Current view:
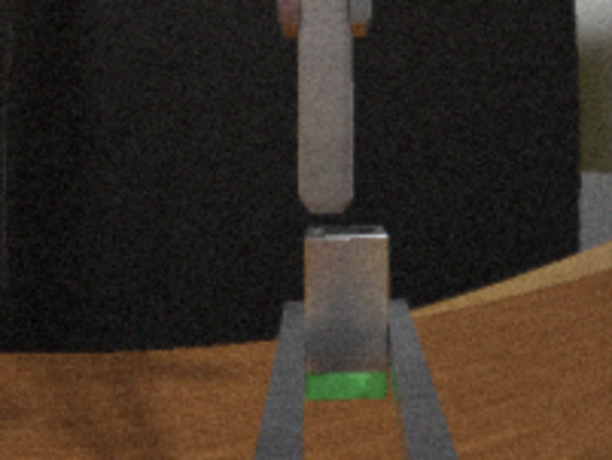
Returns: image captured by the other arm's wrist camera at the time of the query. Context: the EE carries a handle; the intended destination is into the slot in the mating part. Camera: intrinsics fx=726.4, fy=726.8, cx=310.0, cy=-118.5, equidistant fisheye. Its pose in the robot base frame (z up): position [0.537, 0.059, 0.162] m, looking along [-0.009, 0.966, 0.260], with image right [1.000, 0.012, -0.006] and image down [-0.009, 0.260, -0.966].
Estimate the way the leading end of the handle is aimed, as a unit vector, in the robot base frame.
[0.00, -0.01, -1.00]
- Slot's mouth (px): [345, 231]
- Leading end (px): [326, 212]
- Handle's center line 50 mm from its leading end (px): [324, 13]
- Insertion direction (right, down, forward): [0.01, 0.96, -0.27]
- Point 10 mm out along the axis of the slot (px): [345, 192]
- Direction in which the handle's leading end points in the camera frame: [0.01, 0.96, -0.27]
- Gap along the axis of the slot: 4.8 mm
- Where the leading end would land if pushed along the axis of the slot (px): [326, 231]
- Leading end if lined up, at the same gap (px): [345, 212]
